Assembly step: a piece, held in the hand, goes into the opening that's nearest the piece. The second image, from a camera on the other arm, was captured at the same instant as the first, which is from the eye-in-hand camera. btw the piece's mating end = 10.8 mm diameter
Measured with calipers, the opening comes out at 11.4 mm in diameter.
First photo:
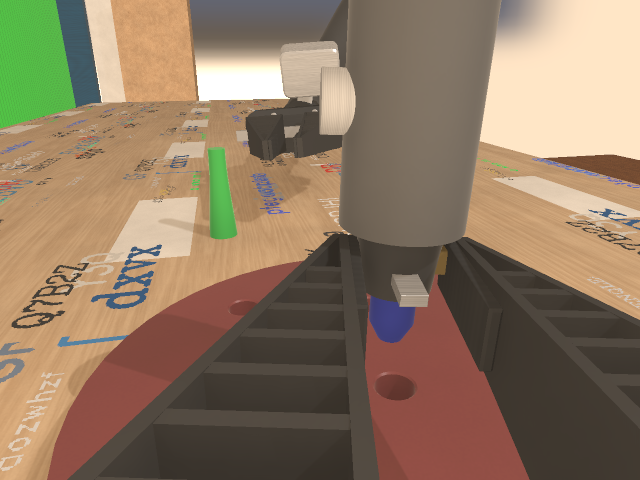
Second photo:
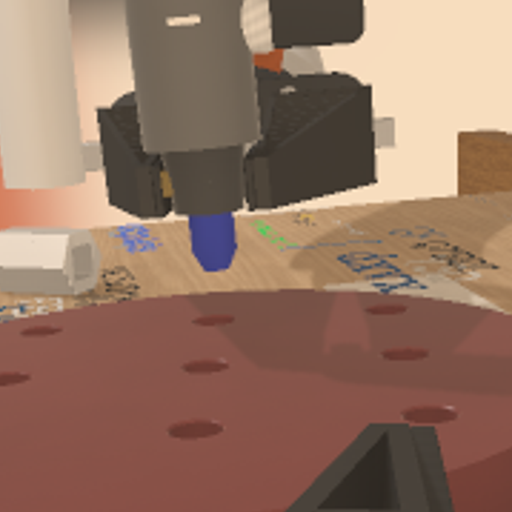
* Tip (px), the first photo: (389, 335)
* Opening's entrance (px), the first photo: (394, 385)
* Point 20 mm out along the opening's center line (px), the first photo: (398, 323)
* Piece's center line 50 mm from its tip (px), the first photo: (410, 128)
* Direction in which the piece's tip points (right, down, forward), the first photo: [-0.03, 0.93, 0.37]
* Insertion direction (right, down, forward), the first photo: [0.01, 0.94, 0.35]
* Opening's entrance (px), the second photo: (206, 365)
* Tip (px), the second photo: (216, 269)
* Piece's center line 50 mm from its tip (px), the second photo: (191, 52)
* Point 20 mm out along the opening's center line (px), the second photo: (199, 284)
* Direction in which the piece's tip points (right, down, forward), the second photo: [0.09, 0.94, 0.31]
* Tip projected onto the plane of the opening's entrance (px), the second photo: (223, 355)
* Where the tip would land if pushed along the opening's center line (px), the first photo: (385, 406)
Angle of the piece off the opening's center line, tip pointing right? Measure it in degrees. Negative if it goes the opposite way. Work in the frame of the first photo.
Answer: -2
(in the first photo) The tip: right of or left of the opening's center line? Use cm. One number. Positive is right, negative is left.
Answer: -0.2
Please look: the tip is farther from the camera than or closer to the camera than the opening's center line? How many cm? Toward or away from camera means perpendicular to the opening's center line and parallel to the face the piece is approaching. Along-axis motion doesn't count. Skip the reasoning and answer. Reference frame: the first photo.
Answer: Closer, 0.9 cm
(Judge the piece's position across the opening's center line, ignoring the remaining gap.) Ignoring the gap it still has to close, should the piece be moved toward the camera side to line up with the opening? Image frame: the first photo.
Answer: No
